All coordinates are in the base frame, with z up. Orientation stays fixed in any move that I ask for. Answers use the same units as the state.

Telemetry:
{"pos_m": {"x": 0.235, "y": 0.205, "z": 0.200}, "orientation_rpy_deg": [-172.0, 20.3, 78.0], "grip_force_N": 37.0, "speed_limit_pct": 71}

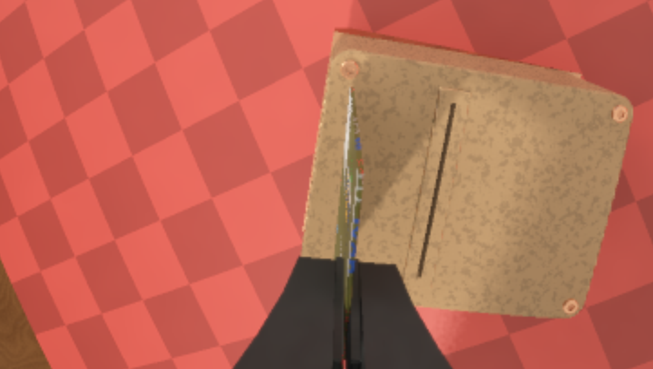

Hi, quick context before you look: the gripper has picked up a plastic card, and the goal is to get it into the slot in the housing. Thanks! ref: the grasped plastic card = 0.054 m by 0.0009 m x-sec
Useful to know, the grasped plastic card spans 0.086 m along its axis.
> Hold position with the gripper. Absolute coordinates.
{"x": 0.235, "y": 0.205, "z": 0.200}
